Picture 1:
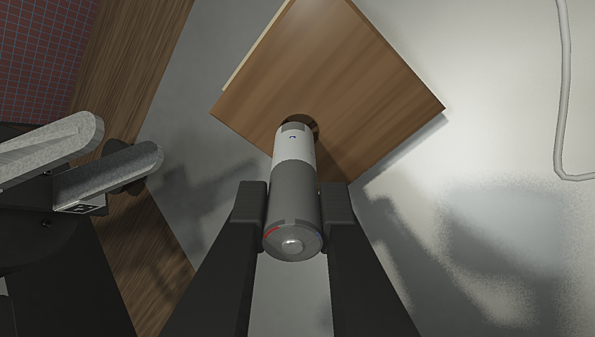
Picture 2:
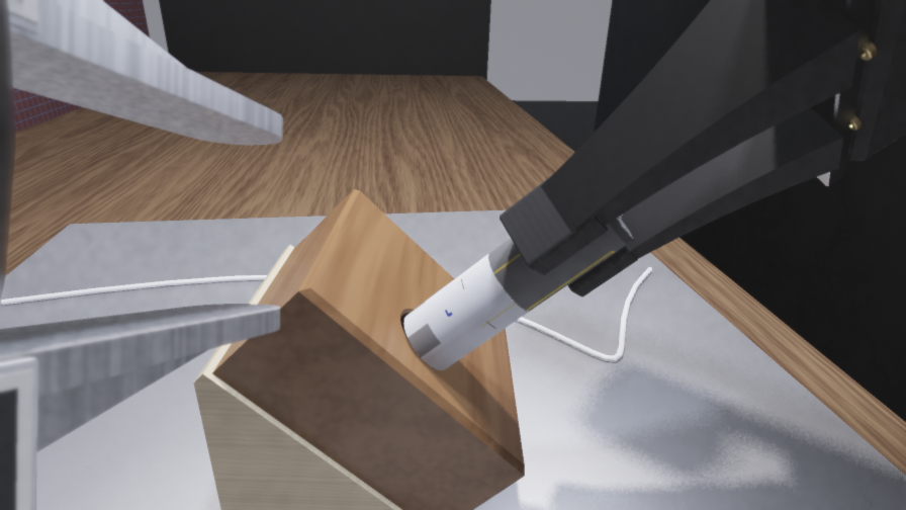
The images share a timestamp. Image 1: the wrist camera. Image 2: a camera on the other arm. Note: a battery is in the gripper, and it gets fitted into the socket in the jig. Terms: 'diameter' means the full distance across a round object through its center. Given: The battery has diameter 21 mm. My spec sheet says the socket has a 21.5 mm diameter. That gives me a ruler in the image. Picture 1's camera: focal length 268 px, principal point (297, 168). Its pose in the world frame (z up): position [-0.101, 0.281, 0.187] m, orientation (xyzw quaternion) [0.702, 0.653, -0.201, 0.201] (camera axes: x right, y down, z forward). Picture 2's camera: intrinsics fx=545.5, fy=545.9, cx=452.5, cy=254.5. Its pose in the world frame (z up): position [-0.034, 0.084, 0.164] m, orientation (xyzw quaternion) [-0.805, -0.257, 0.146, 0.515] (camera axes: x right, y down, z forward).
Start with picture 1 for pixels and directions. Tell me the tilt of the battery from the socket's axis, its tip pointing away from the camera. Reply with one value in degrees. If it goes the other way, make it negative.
-3
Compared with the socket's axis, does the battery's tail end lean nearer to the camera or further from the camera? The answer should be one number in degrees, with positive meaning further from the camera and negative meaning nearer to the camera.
3
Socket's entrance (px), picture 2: (426, 337)
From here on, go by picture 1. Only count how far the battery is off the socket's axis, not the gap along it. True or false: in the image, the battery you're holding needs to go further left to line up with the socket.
False
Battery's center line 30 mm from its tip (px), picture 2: (499, 289)
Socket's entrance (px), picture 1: (299, 133)
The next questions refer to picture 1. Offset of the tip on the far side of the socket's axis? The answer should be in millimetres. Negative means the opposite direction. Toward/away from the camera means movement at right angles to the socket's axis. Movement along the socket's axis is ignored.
2.6
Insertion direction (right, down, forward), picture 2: [-0.72, 0.62, 0.30]
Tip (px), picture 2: (426, 342)
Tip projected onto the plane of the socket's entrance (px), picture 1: (294, 137)
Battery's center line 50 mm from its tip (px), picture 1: (293, 203)
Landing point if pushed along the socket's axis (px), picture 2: (424, 343)
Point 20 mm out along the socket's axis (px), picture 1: (299, 152)
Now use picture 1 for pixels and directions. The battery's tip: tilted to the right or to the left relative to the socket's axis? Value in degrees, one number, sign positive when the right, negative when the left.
-1
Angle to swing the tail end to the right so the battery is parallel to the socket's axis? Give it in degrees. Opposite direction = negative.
-1
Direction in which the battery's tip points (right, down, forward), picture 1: [0.00, -0.61, 0.79]
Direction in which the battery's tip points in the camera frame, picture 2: [-0.75, 0.58, 0.31]
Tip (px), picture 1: (294, 138)
